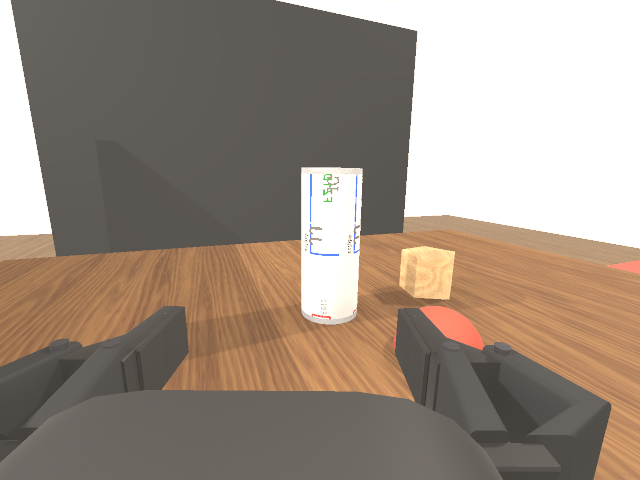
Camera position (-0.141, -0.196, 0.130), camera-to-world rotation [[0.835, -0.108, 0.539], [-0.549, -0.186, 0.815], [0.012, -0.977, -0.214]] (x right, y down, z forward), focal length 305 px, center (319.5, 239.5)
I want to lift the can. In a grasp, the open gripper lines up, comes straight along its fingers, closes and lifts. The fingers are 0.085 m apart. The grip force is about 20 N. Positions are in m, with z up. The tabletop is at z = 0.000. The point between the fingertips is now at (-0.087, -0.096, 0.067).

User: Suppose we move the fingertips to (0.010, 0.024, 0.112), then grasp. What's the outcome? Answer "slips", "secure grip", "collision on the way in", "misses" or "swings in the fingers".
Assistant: secure grip

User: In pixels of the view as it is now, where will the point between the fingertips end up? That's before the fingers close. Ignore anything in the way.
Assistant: (325, 194)

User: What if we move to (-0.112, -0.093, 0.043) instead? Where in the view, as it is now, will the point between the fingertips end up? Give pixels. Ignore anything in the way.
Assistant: (233, 400)

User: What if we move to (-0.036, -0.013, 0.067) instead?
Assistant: (299, 262)

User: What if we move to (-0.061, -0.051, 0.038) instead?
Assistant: (294, 331)

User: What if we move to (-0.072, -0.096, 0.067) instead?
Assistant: (321, 321)

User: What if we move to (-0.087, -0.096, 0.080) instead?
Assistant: (291, 300)

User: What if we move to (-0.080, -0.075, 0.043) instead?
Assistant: (285, 352)

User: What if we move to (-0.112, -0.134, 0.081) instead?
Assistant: (276, 371)

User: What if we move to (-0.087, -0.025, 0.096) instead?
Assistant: (233, 231)
